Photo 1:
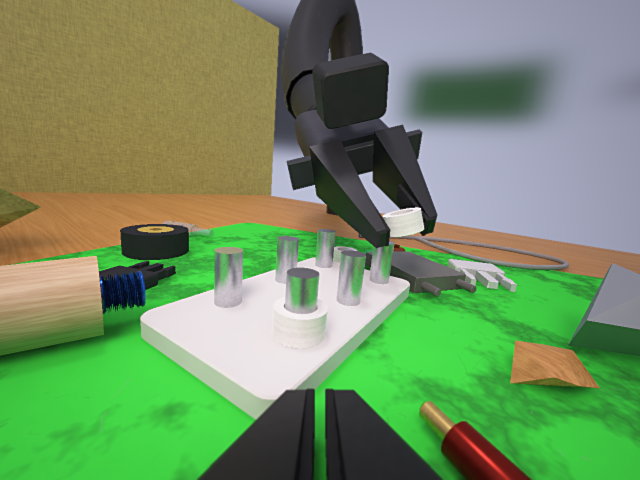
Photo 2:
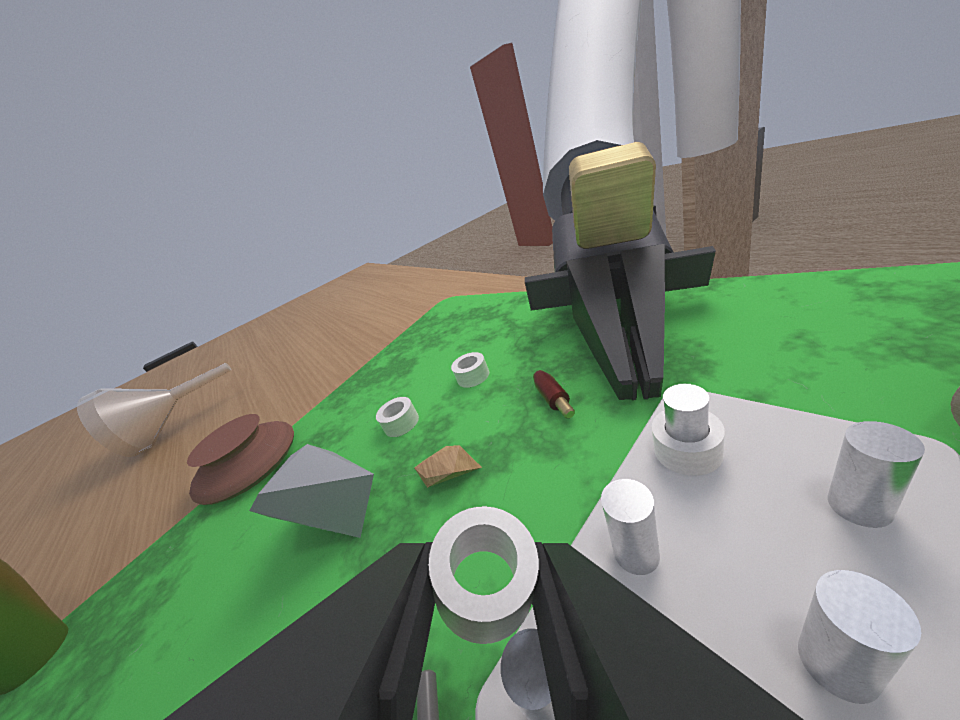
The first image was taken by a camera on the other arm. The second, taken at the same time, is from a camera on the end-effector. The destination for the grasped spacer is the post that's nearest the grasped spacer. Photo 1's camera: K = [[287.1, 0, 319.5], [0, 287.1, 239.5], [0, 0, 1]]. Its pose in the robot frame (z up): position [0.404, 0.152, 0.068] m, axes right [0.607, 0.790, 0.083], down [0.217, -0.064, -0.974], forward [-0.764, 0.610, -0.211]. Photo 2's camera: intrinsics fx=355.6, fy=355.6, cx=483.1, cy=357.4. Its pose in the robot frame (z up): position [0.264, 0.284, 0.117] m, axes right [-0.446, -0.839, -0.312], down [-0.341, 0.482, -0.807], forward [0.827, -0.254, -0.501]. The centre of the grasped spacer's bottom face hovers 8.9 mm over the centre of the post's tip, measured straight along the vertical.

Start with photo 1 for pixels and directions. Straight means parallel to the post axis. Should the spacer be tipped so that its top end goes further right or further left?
right

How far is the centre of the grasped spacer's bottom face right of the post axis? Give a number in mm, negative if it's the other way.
+11

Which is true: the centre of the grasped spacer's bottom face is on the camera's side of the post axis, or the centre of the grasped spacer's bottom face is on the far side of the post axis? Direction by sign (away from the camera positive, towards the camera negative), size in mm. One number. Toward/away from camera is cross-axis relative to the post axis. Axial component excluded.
-8

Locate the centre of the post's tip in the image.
(384, 242)

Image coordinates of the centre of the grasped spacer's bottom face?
(405, 231)

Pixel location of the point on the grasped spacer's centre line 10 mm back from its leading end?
(401, 214)

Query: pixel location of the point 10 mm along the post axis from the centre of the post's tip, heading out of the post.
(386, 225)

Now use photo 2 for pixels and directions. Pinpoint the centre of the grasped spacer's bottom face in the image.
(483, 583)

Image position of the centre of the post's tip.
(531, 666)

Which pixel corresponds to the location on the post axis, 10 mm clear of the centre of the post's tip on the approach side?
(517, 644)

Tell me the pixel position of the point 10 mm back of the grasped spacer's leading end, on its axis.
(483, 560)

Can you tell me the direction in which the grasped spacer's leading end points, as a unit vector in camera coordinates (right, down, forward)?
[0.00, 0.81, 0.59]

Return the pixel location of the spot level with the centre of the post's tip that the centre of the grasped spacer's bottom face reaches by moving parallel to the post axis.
(496, 602)

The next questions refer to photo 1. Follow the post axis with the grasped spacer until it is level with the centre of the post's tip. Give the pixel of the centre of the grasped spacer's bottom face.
(402, 247)

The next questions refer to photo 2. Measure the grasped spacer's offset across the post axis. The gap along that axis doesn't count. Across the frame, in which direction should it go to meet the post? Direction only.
right

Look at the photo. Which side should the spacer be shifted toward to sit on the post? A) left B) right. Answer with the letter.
B
